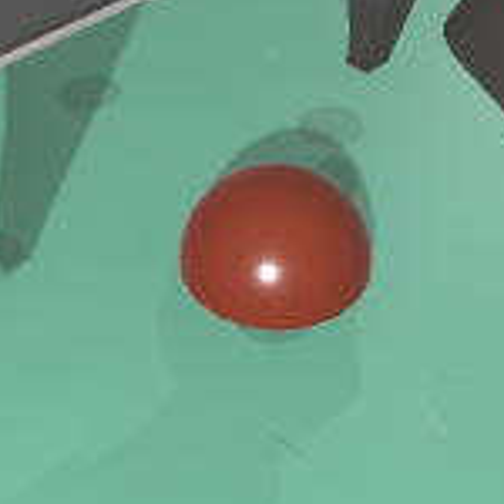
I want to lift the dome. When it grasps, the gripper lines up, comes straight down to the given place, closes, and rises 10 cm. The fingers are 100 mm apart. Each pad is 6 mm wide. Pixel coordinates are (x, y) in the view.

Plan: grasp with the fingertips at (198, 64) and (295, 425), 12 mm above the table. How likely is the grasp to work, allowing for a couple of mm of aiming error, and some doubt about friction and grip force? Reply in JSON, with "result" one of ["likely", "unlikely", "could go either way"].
{"result": "could go either way"}
